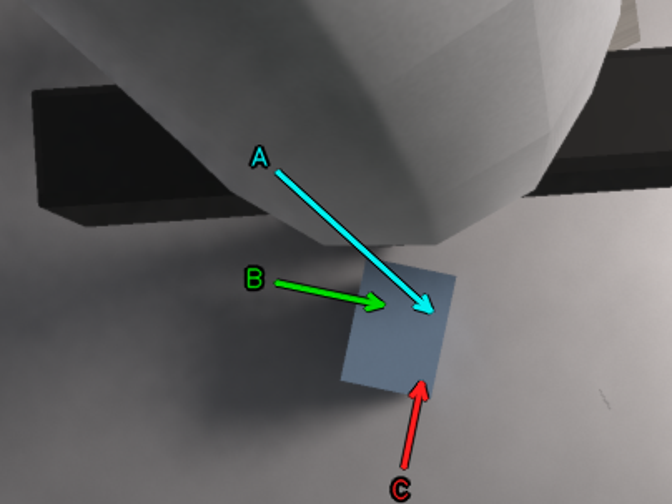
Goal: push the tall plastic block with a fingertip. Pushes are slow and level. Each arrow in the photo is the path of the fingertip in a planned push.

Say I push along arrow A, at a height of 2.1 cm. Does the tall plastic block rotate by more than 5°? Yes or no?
Yes
